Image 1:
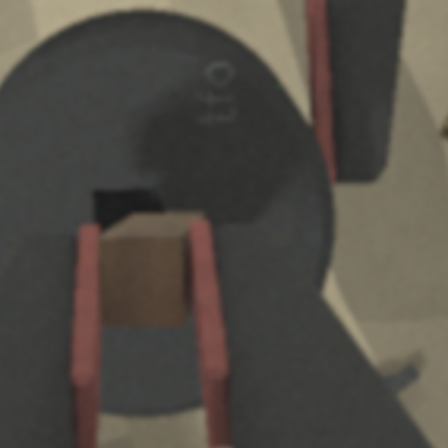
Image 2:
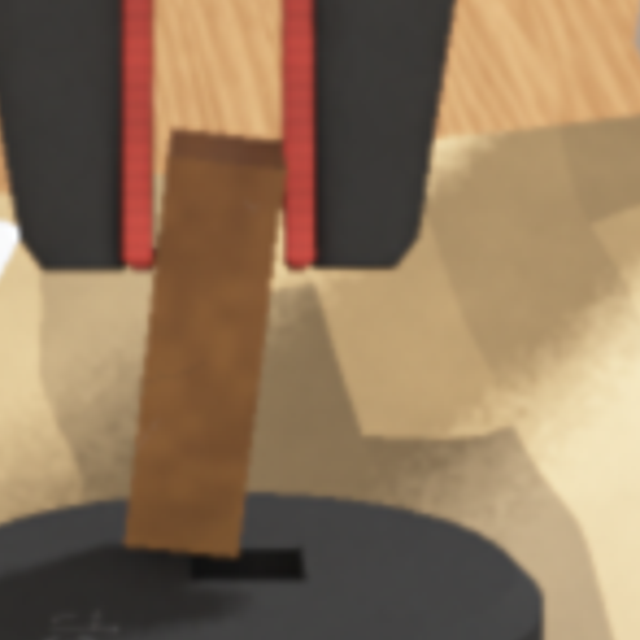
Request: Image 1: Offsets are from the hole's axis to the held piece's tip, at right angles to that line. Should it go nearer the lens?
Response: Yes
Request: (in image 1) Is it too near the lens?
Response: No
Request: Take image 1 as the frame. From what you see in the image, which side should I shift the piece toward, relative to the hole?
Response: The left
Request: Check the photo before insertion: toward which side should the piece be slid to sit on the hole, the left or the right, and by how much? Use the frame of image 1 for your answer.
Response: The left, 4.1 mm
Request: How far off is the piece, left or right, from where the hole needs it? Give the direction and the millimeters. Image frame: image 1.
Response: 4.1 mm right
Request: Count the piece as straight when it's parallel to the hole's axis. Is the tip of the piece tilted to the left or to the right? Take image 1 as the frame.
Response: The tip is tilted to the right.
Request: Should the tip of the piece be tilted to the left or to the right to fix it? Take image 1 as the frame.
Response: The tip should be tilted to the left.
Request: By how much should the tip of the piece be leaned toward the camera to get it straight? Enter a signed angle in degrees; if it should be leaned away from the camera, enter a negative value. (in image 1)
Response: 11°
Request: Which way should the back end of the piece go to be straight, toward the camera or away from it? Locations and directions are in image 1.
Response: Away from the camera, by 11°.
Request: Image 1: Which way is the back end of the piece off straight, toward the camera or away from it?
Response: Toward the camera, by 11°.
